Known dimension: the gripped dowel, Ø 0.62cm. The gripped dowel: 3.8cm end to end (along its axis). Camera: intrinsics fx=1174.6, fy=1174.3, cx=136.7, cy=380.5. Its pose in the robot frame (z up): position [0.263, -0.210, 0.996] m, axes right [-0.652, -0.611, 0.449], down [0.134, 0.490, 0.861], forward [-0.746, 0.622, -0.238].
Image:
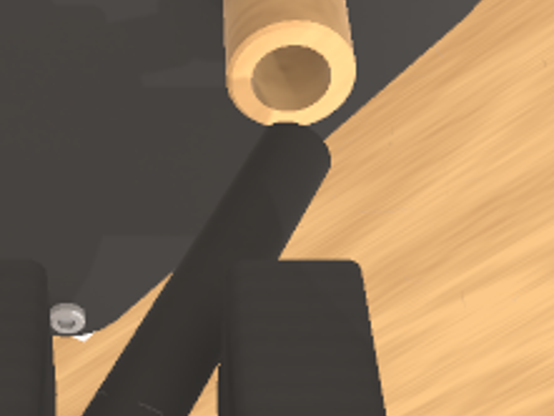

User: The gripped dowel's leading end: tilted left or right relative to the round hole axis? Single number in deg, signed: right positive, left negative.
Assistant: 25
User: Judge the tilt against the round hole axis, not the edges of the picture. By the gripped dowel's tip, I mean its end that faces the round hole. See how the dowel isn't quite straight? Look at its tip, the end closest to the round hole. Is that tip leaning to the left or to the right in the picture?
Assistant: Right
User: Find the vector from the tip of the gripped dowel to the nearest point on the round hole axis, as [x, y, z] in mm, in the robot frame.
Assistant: [0.9, -1.0, -0.6]
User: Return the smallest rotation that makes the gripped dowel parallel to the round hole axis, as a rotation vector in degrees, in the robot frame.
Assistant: [14, -18, -10]
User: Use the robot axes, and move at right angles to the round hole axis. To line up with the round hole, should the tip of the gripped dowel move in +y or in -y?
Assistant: -y
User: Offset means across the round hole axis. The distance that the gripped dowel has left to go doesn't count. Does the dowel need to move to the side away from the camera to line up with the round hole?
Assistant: No
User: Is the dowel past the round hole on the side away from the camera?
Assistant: Yes
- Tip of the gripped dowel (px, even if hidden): [297, 148]
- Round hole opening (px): [291, 79]
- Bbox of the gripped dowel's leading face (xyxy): [268, 122, 326, 173]
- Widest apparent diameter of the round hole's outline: 81 px
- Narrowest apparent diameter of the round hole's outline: 65 px
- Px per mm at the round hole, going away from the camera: 9.9
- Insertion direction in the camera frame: [0.02, -0.77, 0.63]
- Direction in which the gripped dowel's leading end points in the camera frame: [0.45, -0.72, 0.53]
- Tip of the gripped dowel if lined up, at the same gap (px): [296, 134]
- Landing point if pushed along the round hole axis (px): [291, 93]
